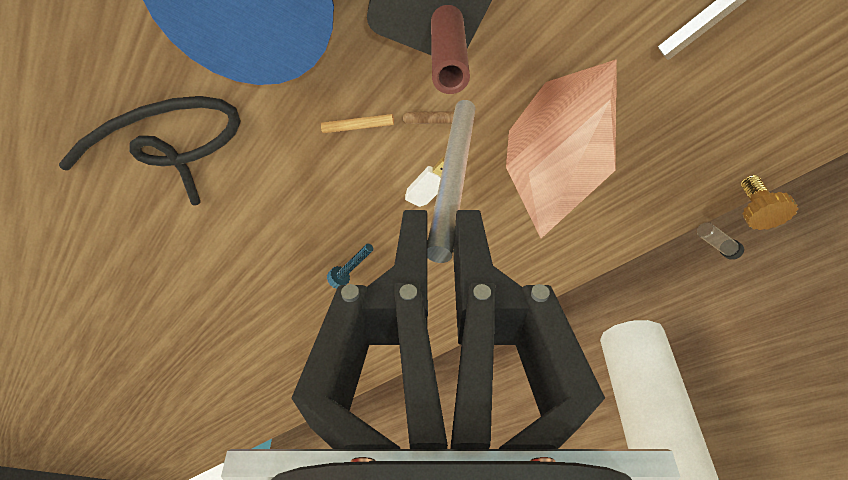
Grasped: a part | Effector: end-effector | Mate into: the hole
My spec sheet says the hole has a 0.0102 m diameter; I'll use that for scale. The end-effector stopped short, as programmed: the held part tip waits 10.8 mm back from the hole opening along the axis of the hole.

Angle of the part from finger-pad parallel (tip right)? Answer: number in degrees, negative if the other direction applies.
9
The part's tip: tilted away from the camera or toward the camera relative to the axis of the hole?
Away
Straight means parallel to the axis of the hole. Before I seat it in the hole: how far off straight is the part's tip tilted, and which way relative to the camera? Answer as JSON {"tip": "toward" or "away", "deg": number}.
{"tip": "away", "deg": 2}
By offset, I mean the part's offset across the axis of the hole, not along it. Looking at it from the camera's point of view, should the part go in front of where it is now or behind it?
front
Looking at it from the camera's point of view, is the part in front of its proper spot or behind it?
behind
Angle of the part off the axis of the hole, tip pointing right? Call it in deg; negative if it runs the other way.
9
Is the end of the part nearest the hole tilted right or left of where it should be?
right
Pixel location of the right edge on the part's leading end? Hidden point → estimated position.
[475, 108]
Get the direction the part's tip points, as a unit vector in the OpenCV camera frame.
[0.16, -0.76, 0.62]
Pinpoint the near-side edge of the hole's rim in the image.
[449, 66]
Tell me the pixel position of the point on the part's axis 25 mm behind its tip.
[458, 146]
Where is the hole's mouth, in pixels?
[450, 77]
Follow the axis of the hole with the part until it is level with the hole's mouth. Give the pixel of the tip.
[463, 93]
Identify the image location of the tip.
[465, 108]
